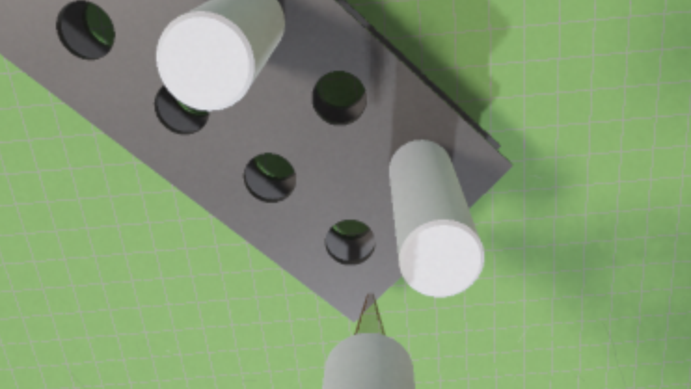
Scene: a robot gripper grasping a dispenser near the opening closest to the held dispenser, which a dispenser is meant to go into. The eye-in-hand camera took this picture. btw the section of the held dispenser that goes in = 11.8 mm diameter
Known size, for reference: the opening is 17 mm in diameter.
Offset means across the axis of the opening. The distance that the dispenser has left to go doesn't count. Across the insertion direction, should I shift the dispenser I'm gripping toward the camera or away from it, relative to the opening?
I should shift it away from the camera.
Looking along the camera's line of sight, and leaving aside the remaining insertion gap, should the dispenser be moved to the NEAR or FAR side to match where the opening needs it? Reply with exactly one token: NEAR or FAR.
FAR
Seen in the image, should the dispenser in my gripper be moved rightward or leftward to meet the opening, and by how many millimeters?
Leftward, 6.2 mm
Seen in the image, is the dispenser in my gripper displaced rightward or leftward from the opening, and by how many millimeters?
Rightward, 6.2 mm
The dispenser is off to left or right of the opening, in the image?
Right
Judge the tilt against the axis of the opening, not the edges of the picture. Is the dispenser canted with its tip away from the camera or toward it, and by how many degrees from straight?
Tip away from the camera, 3.3°
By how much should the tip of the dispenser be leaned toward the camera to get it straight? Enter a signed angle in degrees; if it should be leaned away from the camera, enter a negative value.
3.3°
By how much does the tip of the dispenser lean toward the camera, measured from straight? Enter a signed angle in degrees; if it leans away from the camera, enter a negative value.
-3.3°
